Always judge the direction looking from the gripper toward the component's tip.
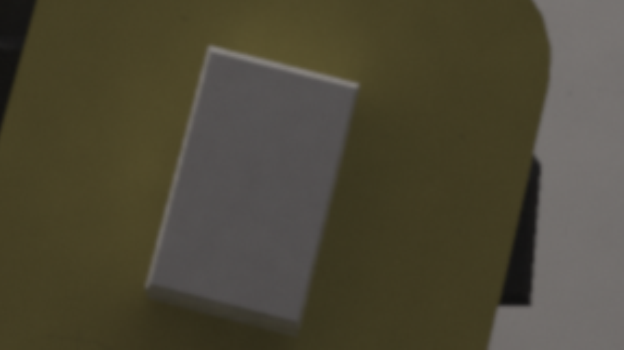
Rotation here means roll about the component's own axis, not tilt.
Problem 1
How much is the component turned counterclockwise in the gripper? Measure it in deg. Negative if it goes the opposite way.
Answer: 15

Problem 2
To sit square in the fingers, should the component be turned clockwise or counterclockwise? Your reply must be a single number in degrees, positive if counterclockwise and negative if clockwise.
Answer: -15
